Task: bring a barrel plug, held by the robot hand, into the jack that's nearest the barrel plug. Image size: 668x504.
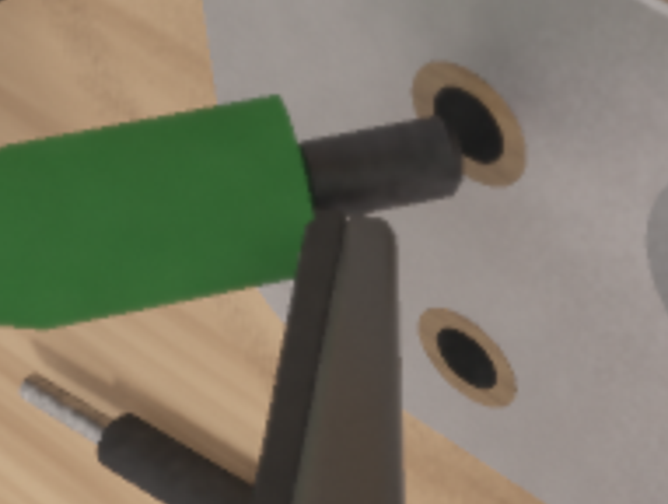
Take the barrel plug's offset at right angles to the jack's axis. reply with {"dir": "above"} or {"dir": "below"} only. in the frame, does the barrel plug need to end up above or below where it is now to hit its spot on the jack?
{"dir": "above"}

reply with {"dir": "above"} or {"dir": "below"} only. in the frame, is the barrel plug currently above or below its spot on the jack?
{"dir": "below"}

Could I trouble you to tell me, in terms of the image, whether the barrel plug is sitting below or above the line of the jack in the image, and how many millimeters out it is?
Below, 0.9 mm

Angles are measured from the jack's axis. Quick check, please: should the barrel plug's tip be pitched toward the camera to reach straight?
No

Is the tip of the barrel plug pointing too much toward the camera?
Yes

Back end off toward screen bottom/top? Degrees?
Toward screen top, 30°
